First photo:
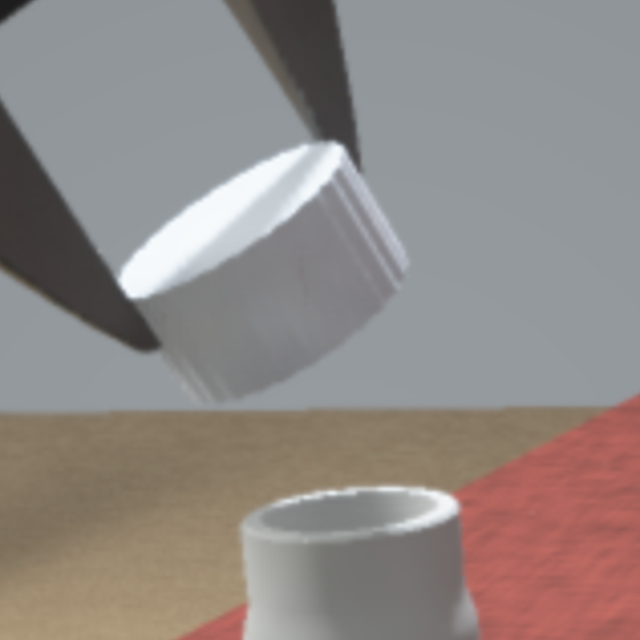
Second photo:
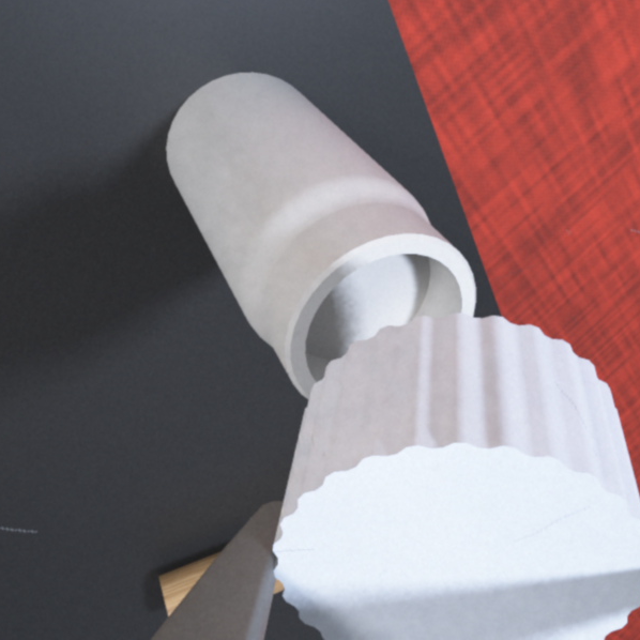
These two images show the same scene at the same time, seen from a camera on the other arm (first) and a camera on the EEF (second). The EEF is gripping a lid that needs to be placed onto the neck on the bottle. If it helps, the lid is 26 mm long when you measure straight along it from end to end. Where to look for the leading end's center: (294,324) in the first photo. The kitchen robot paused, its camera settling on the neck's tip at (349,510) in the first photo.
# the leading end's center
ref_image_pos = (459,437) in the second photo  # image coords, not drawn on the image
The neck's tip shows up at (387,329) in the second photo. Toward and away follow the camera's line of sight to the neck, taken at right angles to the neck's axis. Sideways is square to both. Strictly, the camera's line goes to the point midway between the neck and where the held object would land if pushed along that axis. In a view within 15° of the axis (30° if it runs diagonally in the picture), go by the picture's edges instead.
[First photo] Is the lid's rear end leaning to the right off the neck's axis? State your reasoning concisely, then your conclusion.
Leading end at (294,324)
20 mm back along its center line: (243,243)
If it were straight, that would be at (285,225)
The difference has a component of 43.0 px to the left
At about 4.95 px/mm, that's 43.0 / 4.95 = 8.7 mm
Its rear end leans asin(8.7 / 20) = 26° that way, so its leading end points to the right
Answer: no

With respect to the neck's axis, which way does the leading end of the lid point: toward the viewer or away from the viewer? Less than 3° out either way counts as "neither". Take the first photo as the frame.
away

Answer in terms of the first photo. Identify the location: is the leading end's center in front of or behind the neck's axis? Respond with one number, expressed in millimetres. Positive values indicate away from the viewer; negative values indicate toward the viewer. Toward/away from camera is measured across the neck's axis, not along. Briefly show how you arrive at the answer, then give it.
The first photo: leading end at (294,324), neck at (349,510)
The second photo: leading end at (459,437), neck at (387,329)
Let g be the gap along the axis, d the offset away from the first photo's camera, and s the offset to the right in the first photo
s ≈ -7.6 mm
In the first photo it looks 39.7 mm out along the axis: 0.98 g + 0.21 d = 39.7
In the second photo it looks -1.6 mm across the axis (right is positive): 0.82 d + 0.57 s = -1.6
Solving: g = 39.8 mm, d = 3.3 mm
Answer: +3.3
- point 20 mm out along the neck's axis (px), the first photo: (340,417)
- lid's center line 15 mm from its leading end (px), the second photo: (460,510)
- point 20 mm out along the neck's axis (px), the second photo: (430,385)
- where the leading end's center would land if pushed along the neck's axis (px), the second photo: (365,312)
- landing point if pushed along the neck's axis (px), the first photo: (313,510)

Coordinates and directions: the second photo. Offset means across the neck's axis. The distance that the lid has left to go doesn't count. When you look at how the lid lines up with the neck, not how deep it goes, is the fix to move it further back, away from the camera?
Yes
